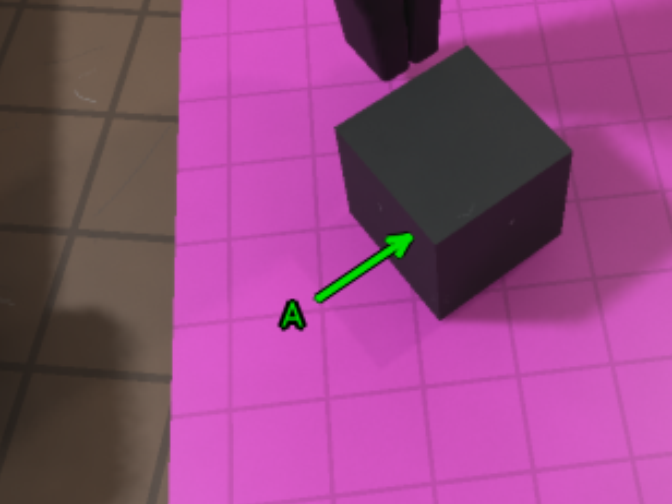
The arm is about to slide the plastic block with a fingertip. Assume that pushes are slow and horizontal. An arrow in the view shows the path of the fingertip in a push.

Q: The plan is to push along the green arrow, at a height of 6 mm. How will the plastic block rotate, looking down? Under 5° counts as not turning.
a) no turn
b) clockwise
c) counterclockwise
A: a

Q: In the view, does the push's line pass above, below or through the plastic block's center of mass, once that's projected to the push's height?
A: Through it

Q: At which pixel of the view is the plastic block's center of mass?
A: (453, 183)
